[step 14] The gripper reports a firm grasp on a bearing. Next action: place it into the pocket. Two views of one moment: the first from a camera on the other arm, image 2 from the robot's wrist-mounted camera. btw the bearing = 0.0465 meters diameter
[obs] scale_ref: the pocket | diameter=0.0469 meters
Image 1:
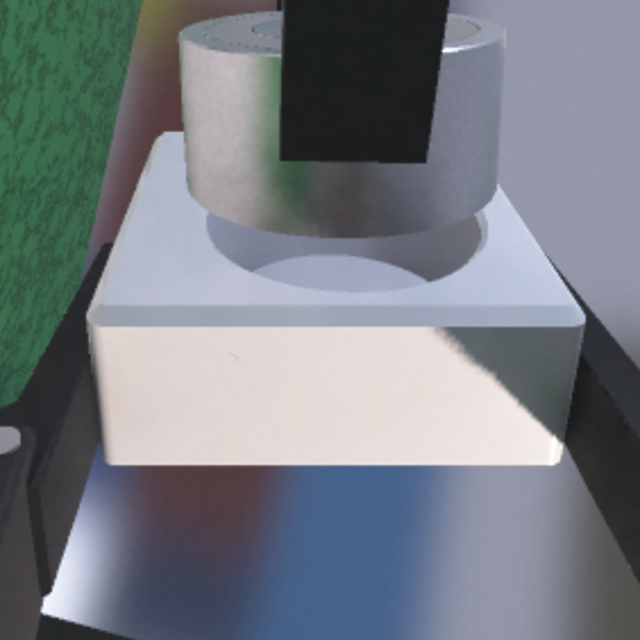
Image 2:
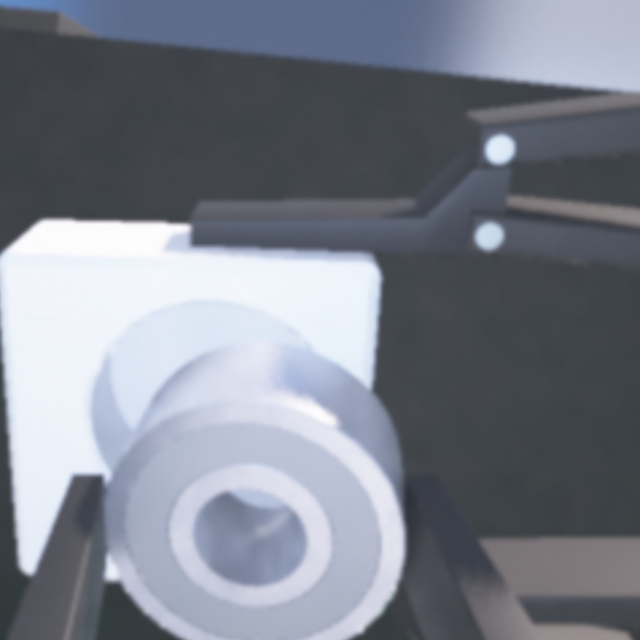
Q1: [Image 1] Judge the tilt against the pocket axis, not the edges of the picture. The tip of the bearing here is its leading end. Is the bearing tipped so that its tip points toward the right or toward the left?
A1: Its tip points toward the right.

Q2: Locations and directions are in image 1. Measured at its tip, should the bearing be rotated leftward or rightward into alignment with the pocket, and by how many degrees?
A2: Leftward, 2°
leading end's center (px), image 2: [266, 464]

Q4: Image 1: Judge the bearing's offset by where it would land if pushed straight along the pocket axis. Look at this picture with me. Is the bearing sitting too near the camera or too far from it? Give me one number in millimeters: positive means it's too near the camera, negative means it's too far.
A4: +10.8 mm

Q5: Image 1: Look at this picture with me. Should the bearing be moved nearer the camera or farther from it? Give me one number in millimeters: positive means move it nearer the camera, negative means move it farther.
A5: -10.8 mm
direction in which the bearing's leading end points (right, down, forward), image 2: [0.16, -0.36, 0.92]
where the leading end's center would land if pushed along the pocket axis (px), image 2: [267, 433]
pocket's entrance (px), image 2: [211, 423]
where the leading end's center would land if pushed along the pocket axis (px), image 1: [336, 242]
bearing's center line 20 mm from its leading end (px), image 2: [251, 528]
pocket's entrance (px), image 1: [341, 211]
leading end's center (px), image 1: [338, 174]
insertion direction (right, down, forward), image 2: [0.07, -0.34, 0.94]

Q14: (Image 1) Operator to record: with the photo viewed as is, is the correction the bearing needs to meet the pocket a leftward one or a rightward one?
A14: Rightward

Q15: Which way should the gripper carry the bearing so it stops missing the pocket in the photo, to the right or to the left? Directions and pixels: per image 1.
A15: It should carry it to the right.
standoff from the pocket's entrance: 0.0119 m

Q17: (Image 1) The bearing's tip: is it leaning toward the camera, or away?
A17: toward

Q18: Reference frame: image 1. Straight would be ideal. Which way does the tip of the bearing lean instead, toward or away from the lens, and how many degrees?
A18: Toward the lens, 5°
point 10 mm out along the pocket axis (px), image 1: [343, 158]

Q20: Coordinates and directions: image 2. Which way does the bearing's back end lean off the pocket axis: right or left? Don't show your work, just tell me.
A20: left

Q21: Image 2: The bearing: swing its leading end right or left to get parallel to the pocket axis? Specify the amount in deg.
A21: left, 5°
